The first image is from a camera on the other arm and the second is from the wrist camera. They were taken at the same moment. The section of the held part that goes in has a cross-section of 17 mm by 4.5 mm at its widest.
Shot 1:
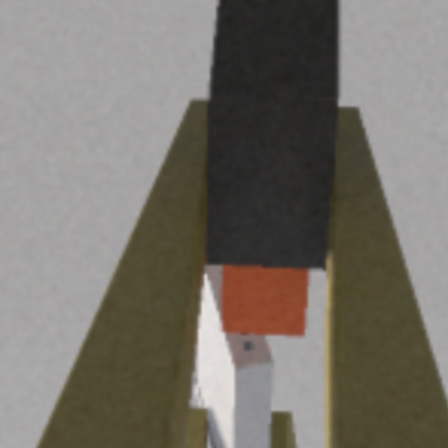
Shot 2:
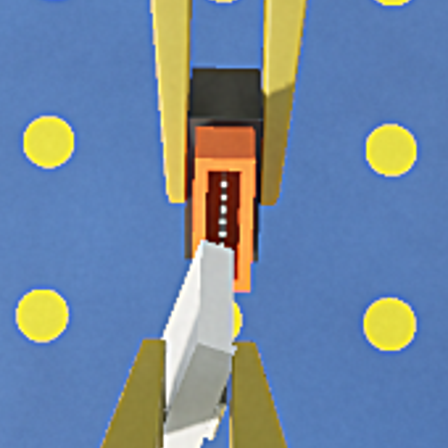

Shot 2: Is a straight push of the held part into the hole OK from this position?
Not yet. Roll the held part 18° anticlockwise, as seen from its back end. Move the held part 3.5 mm to the right and 3.9 mm toward the viewer. Then slide it straight in.

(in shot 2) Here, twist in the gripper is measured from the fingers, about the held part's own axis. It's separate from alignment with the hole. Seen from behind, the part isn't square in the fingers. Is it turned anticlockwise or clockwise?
clockwise

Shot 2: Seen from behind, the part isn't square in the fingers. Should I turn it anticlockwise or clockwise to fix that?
anticlockwise
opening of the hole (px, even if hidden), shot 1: (267, 249)
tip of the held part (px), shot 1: (235, 301)
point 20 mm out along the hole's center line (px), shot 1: (262, 360)
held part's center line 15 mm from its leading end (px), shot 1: (232, 378)
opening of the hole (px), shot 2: (222, 226)
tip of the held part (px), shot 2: (196, 296)
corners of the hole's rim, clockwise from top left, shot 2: (206, 169), (242, 171), (238, 280), (203, 279)
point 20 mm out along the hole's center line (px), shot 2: (222, 289)
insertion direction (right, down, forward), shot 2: [0.02, -0.31, 0.95]
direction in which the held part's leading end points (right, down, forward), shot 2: [0.02, -0.31, 0.95]
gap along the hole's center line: 14.8 mm
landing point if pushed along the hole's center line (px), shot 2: (198, 249)
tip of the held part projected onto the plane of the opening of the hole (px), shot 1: (237, 219)
